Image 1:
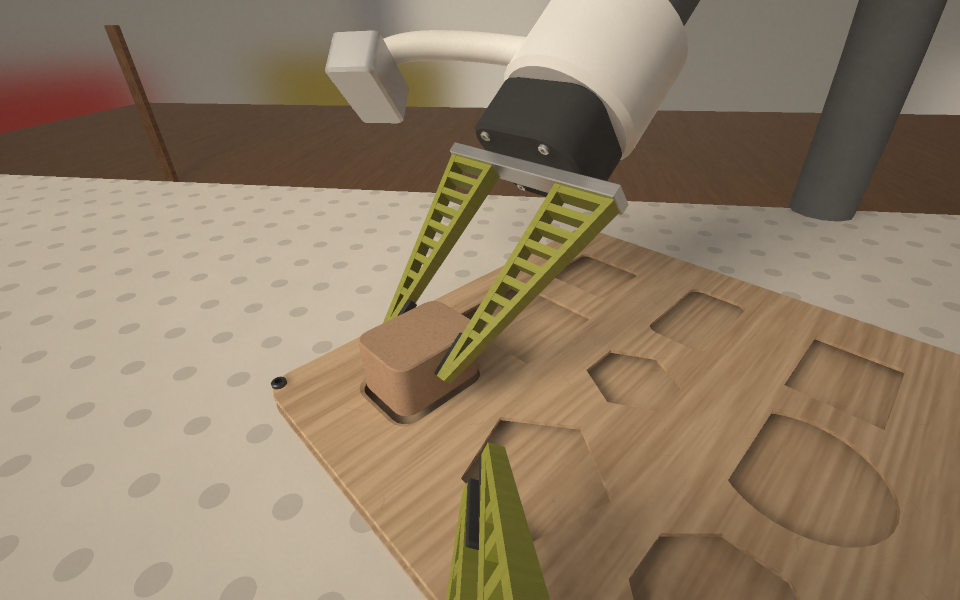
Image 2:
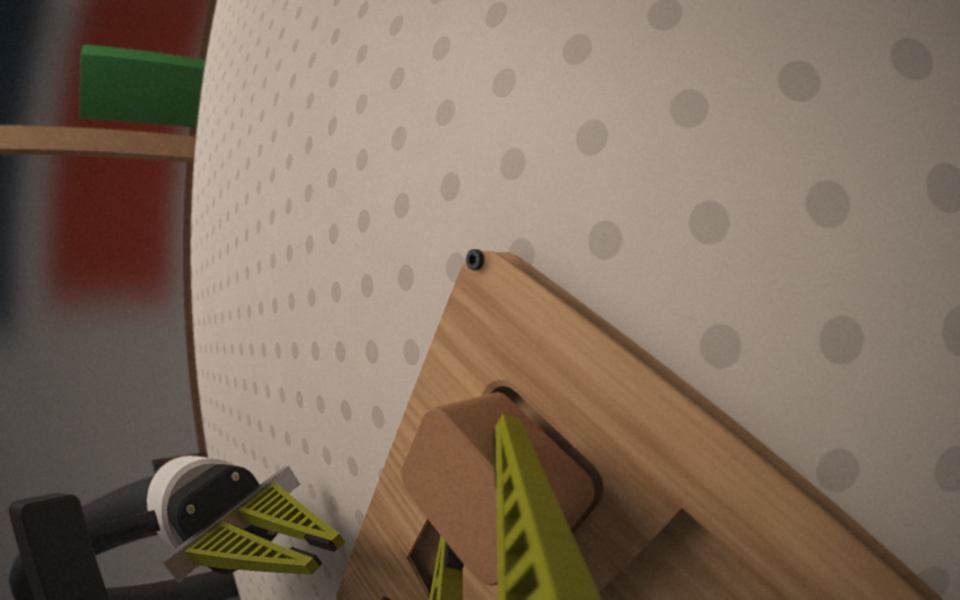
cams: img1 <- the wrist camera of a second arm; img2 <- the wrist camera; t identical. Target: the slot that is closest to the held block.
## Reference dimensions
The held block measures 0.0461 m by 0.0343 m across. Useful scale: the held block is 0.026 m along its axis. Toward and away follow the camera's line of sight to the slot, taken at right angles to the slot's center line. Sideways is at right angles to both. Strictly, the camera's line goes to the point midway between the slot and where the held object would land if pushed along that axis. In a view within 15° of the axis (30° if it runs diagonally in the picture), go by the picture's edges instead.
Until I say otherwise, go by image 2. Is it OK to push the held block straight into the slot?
Yes. It's lined up and straight, so push it straight in.
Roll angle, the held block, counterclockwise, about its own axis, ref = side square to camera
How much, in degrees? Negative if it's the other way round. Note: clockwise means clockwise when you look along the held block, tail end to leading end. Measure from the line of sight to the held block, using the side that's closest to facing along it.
25
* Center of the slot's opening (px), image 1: (423, 378)
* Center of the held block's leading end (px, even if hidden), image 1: (423, 376)
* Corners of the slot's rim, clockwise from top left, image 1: (357, 385), (438, 339), (487, 372), (403, 429)
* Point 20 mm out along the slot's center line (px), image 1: (419, 345)
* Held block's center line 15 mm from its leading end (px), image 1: (420, 351)
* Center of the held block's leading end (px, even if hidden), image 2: (521, 472)
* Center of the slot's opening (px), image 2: (524, 470)
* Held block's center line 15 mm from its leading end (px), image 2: (487, 487)
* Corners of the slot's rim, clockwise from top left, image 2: (496, 375), (612, 485), (550, 559), (456, 456)
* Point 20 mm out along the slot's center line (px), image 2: (478, 490)
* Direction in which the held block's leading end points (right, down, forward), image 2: [0.70, -0.03, 0.71]
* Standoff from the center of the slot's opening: 1.5 mm
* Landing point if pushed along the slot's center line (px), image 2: (524, 471)
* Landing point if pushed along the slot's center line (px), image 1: (423, 378)
